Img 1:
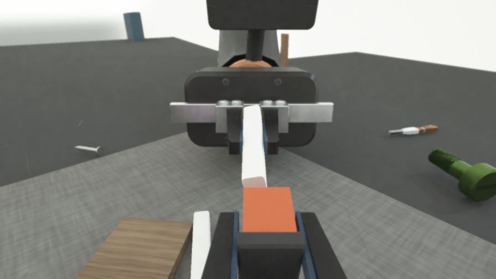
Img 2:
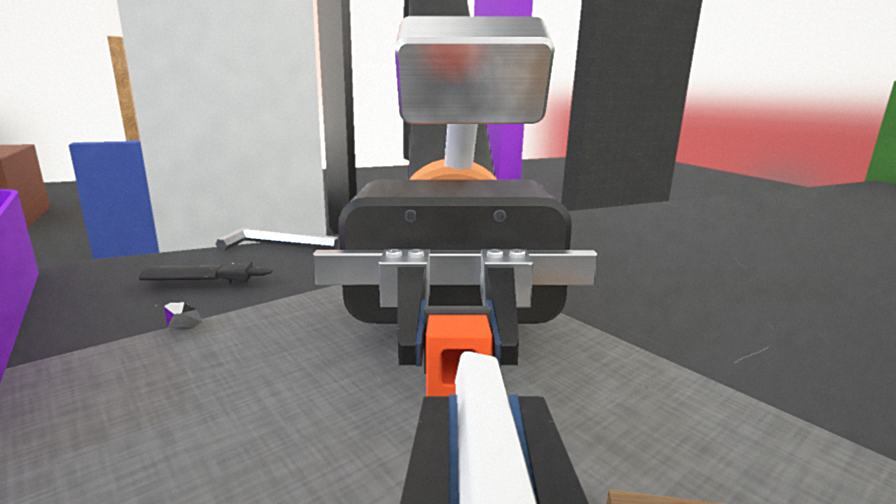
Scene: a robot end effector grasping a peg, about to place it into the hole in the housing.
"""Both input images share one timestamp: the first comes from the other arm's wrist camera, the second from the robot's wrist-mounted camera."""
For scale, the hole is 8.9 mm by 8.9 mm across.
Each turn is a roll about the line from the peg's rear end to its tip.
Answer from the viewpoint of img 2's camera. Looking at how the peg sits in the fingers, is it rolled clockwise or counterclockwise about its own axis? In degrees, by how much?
12° clockwise
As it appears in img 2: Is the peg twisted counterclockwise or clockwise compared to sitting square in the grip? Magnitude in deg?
12° clockwise
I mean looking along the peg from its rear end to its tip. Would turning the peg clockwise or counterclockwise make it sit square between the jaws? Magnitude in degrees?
12° counterclockwise
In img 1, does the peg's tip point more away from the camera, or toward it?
Toward
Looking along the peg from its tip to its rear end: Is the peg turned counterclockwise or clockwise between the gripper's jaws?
Counterclockwise
